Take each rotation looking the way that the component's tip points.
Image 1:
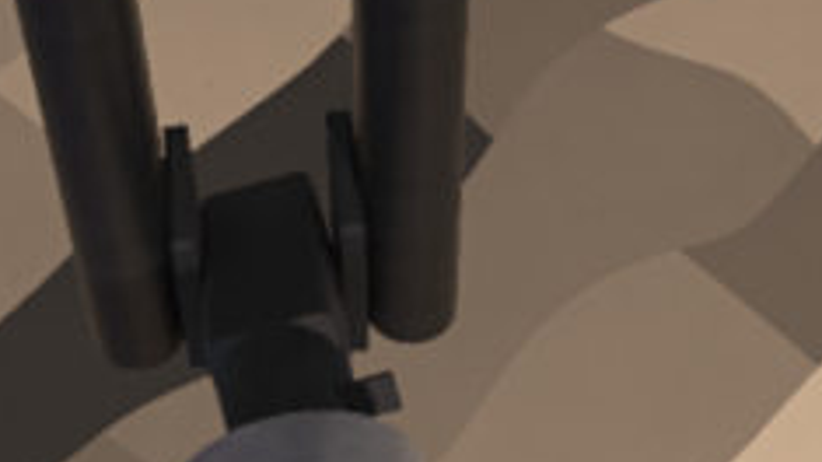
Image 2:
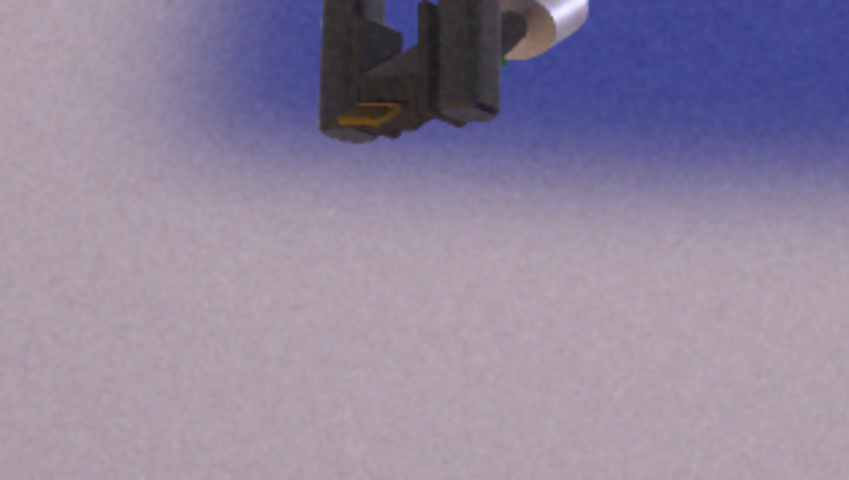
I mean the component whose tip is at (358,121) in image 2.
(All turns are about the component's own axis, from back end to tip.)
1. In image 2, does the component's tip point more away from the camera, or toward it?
Toward
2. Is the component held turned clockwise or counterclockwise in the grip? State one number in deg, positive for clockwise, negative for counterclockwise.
-11
